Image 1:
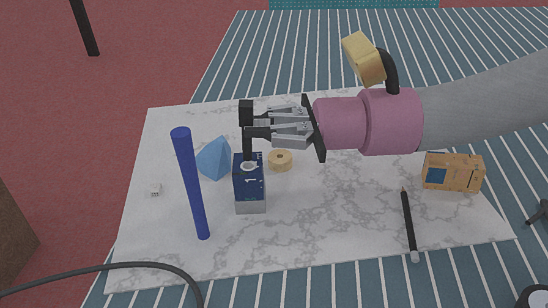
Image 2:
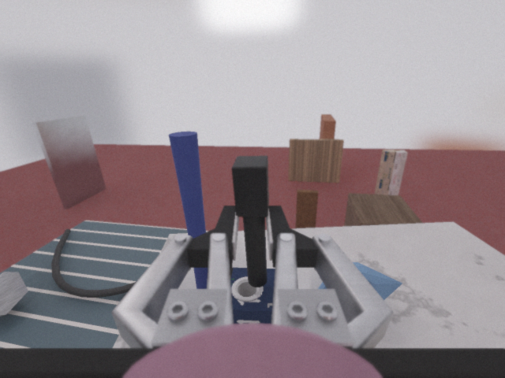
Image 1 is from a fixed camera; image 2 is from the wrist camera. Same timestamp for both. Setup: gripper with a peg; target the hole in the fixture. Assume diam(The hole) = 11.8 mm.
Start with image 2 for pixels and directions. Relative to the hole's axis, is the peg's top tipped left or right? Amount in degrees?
left, 1 degree
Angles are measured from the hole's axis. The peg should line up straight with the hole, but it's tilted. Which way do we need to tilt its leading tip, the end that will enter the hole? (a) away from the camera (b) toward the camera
b
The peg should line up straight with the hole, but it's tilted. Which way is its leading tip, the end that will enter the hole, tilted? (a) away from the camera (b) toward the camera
a
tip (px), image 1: (247, 158)
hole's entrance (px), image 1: (248, 165)
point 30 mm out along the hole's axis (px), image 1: (246, 144)
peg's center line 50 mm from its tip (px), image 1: (246, 122)
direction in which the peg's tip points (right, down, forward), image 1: [-0.02, 0.78, 0.62]
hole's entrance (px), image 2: (247, 287)
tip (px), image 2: (257, 279)
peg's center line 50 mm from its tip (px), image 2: (253, 206)
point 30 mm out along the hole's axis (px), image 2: (245, 245)
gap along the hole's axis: 5.4 mm
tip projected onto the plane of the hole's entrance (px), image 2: (257, 286)
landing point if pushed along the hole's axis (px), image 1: (247, 161)
